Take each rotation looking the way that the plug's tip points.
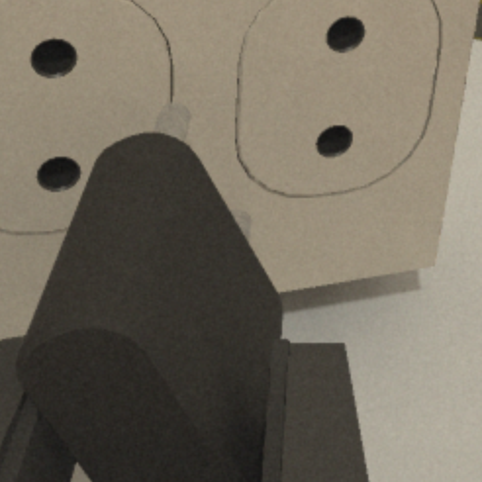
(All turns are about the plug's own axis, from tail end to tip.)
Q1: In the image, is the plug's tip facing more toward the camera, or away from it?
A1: Away
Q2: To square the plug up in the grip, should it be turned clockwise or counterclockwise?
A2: Clockwise
